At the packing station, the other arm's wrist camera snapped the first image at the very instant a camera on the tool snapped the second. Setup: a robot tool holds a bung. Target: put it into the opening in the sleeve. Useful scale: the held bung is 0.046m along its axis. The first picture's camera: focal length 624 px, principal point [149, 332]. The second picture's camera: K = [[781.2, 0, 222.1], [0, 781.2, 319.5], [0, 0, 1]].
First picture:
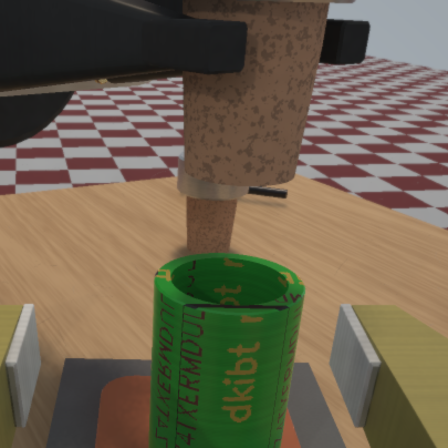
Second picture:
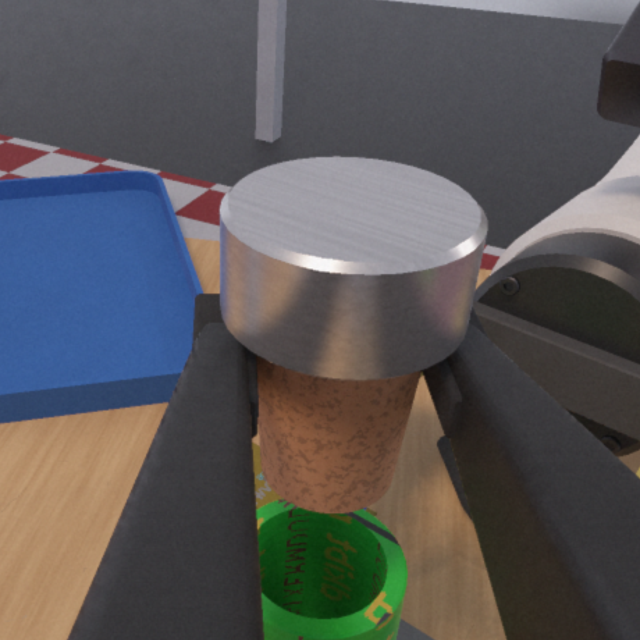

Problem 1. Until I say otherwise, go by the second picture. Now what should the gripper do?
It's lined up and straight, so push it straight in.
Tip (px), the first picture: [239, 171]
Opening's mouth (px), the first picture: [229, 279]
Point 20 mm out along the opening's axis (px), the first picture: [238, 186]
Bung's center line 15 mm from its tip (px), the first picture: [246, 89]
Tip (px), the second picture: [326, 464]
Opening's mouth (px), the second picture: [316, 559]
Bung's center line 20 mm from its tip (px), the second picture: [336, 365]
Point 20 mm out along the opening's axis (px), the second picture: [324, 477]
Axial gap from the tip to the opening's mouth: 22.9 mm
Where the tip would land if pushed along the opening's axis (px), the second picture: [317, 559]
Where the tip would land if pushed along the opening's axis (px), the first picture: [228, 279]
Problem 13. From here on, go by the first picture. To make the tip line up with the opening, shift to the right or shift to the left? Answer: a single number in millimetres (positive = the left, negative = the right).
-0.1
